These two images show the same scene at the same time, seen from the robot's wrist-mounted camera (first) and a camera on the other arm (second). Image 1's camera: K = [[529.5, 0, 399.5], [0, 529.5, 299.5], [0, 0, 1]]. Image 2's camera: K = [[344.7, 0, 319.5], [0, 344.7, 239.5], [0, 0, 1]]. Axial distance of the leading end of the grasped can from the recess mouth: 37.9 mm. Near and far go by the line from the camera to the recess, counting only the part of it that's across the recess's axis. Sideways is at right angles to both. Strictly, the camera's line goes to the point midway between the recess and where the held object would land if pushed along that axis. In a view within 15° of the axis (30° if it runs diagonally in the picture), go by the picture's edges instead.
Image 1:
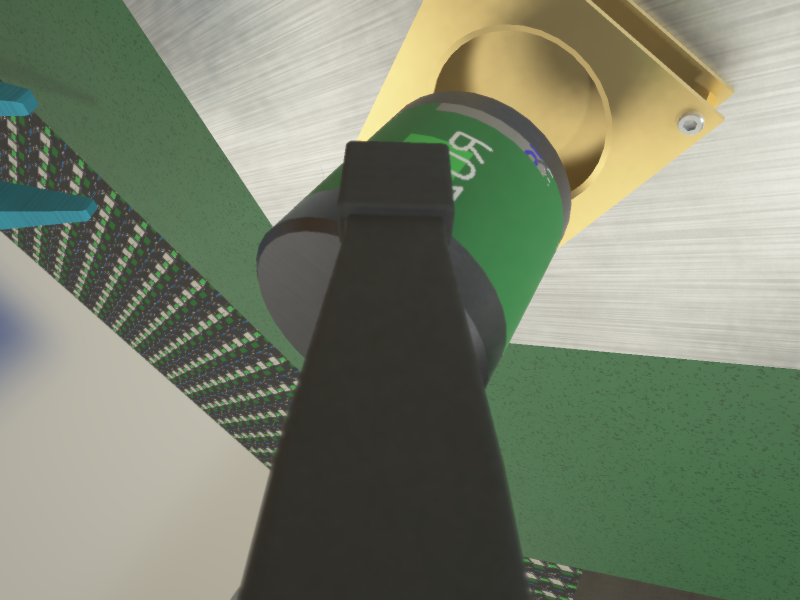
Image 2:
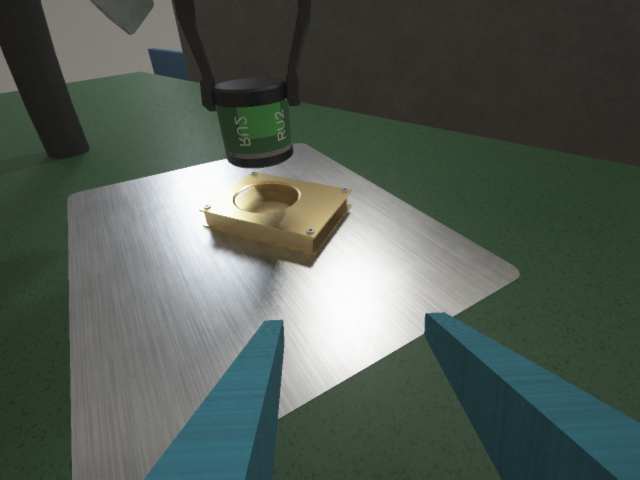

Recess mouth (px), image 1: (511, 127)
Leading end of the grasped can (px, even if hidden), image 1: (470, 188)
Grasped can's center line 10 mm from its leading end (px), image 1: (455, 207)
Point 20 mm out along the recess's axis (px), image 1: (486, 158)
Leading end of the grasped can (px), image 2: (260, 157)
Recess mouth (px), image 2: (266, 195)
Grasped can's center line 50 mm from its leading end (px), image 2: (251, 98)
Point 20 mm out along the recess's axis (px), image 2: (264, 176)
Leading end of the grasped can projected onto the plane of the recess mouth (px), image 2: (265, 194)
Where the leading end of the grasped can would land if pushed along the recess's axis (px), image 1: (520, 126)
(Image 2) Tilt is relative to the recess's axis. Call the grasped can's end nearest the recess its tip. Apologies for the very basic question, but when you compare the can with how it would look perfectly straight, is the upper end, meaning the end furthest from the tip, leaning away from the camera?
Yes
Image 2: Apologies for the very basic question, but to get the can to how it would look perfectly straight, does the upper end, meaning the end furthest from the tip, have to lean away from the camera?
No
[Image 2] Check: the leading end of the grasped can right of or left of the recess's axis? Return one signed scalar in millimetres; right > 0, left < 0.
-1
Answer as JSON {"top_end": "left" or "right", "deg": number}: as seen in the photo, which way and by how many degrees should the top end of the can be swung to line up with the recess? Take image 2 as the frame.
{"top_end": "right", "deg": 2}
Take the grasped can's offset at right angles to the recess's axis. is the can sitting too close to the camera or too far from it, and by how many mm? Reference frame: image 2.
too far from the camera, 3 mm
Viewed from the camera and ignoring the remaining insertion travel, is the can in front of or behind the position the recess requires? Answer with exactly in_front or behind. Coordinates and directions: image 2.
behind
